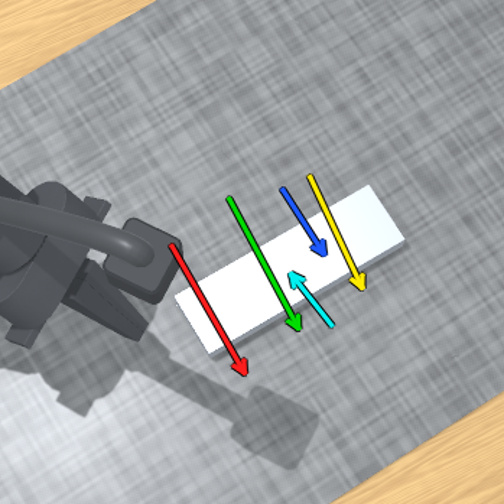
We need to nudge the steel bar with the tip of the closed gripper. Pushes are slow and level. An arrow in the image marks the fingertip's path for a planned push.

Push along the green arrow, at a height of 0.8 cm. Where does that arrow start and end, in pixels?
From (229, 198) to (298, 328)

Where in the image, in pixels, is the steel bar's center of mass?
(289, 270)

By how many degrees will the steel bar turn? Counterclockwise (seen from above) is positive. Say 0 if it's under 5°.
45
